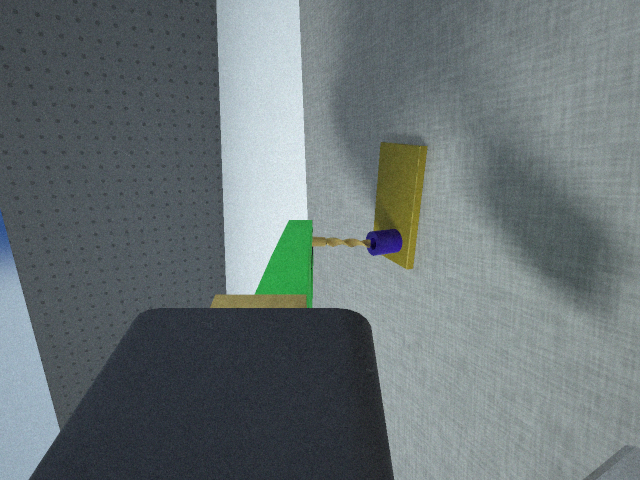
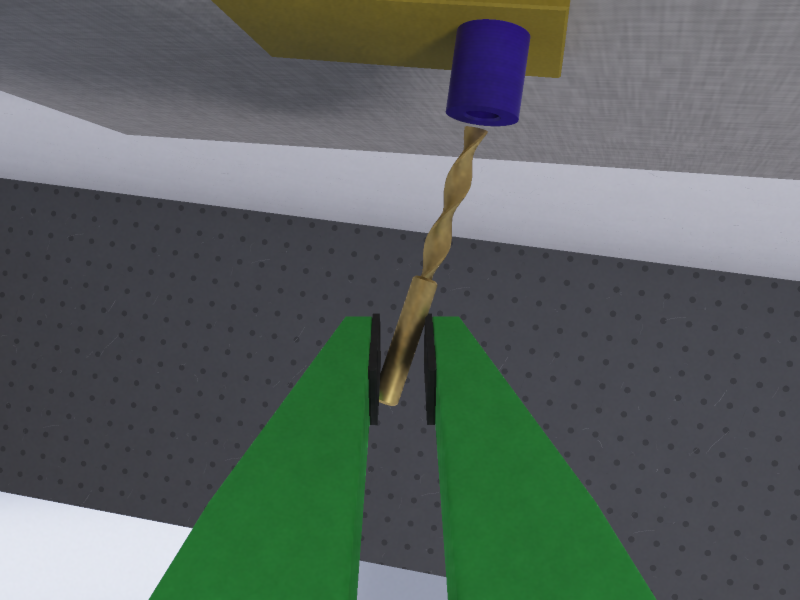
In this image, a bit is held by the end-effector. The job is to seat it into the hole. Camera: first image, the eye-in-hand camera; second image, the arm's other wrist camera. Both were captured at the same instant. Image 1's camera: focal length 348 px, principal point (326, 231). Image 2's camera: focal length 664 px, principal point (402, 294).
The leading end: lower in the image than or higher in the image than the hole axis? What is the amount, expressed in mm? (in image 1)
higher, 0.2 mm

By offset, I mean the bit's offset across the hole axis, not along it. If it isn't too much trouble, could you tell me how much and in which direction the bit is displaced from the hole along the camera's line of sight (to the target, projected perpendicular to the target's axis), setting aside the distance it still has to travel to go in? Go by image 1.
1.3 mm toward the camera

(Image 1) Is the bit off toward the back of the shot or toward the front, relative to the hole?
Toward the front

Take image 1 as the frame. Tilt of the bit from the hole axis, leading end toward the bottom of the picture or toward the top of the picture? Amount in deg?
down, 7°

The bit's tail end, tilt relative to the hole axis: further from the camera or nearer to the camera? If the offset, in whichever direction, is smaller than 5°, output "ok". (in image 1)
nearer

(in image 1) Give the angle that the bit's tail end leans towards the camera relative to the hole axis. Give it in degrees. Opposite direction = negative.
8
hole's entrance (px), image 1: (372, 243)
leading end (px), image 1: (369, 243)
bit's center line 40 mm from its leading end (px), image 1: (315, 241)
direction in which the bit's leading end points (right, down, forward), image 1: [0.84, 0.05, 0.55]
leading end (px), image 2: (476, 129)
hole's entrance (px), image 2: (481, 116)
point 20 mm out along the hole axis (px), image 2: (469, 207)
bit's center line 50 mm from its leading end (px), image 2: (402, 349)
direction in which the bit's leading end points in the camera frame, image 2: [0.32, -0.95, 0.03]
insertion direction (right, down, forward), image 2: [0.14, -0.99, -0.02]
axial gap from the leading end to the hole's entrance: 3.2 mm
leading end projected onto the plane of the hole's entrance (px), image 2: (478, 114)
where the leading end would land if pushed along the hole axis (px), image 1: (373, 243)

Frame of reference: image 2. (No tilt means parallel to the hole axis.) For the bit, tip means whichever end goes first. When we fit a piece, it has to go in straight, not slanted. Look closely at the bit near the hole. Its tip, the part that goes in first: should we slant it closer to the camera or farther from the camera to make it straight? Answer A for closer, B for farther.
A

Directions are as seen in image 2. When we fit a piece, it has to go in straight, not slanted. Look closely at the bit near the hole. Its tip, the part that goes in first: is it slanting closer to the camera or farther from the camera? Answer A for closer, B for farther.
B
